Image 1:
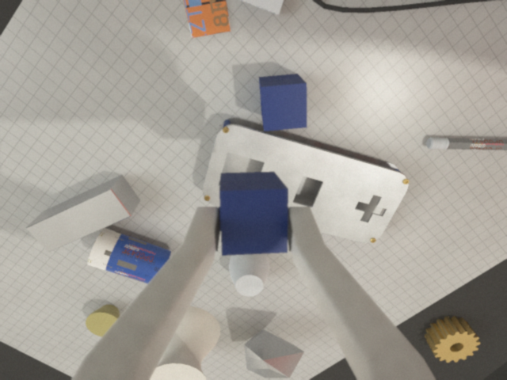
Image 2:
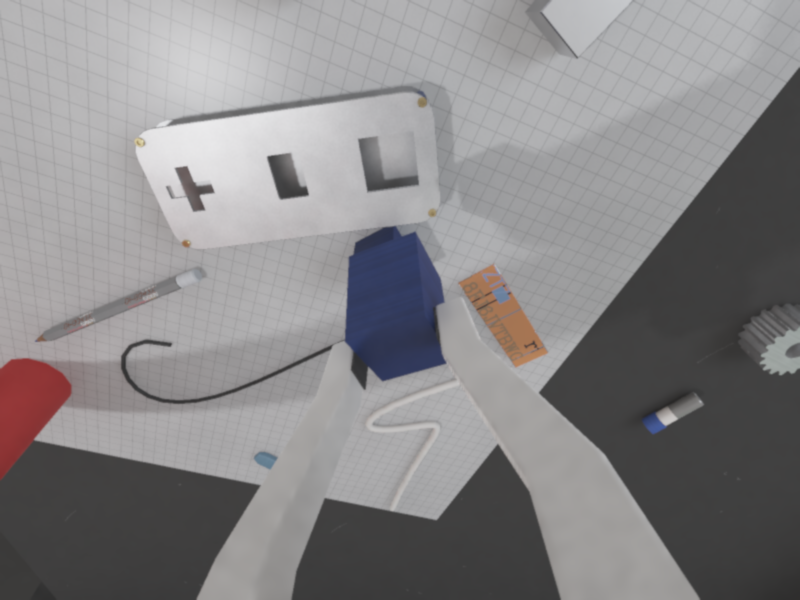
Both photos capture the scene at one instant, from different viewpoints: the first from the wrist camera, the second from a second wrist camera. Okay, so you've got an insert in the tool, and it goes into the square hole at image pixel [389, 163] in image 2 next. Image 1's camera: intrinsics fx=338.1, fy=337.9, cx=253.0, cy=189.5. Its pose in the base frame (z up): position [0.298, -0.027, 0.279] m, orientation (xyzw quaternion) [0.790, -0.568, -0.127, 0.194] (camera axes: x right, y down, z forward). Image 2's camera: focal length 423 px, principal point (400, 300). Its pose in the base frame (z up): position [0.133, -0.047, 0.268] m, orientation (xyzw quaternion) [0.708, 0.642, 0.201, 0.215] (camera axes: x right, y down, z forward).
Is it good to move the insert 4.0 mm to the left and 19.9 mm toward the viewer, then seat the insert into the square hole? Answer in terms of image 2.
No. Swing the insert's tail end 3° to the left and 14° toward the viewer, pivoting on its leading end. Roll it 17° clockwise, as seen from its tail end. Then make that move, and slide it straight in.

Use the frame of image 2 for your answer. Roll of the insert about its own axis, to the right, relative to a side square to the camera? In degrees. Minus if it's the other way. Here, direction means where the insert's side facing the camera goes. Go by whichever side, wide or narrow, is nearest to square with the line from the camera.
-22

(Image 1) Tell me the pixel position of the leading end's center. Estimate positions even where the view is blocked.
(248, 198)

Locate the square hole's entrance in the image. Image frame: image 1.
(241, 174)

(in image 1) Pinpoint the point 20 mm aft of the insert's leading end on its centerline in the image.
(250, 208)

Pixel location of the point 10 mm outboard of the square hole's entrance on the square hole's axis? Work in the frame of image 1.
(240, 179)

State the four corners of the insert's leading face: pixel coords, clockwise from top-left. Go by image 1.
(220, 172), (274, 171), (274, 222), (222, 224)

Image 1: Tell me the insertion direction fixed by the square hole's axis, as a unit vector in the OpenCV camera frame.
[-0.02, -0.45, 0.89]

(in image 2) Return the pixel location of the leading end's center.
(396, 268)

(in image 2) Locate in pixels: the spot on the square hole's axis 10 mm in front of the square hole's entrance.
(389, 169)

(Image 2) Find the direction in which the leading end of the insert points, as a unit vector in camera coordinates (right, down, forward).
[-0.05, -0.74, 0.67]

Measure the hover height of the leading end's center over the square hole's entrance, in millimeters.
75.3 mm

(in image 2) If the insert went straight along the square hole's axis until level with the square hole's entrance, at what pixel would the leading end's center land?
(396, 199)

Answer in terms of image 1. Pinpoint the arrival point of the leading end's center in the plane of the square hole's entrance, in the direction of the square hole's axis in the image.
(247, 149)
